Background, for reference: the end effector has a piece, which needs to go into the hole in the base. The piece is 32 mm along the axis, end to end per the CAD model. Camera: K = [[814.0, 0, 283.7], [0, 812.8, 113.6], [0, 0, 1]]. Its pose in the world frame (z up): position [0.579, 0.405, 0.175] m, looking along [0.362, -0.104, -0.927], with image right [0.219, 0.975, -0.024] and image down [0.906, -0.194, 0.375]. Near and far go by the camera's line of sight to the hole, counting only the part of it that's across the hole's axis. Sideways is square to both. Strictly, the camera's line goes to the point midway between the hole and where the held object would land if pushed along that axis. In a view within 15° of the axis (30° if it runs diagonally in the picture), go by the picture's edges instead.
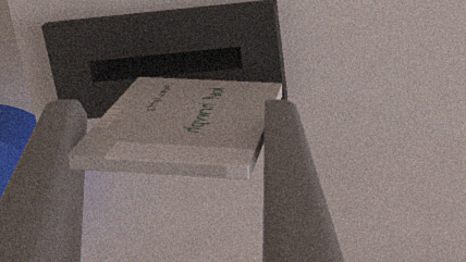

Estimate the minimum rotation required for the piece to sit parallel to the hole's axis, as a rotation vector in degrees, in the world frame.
[-6, 2, 0]
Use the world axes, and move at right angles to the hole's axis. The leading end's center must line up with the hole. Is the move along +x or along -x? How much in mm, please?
-x, 4.2 mm
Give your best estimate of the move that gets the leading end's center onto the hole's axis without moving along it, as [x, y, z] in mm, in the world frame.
[-4.2, -6.9, 0.0]
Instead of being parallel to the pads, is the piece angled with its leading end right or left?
Right
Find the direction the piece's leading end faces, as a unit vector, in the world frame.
[0.03, 0.10, -0.99]
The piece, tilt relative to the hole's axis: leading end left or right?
Right
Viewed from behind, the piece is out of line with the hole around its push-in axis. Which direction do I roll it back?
Counterclockwise
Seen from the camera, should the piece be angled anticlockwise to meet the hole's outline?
Yes
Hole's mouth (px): (165, 64)
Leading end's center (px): (210, 85)
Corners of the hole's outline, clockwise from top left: (88, 61), (240, 46), (243, 68), (92, 82)
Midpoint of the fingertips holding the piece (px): (174, 107)
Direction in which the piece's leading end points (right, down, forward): [0.13, -0.36, 0.92]
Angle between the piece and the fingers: 48°
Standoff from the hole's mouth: 2.9 mm
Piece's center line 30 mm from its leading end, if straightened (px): (185, 164)
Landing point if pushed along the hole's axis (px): (212, 79)
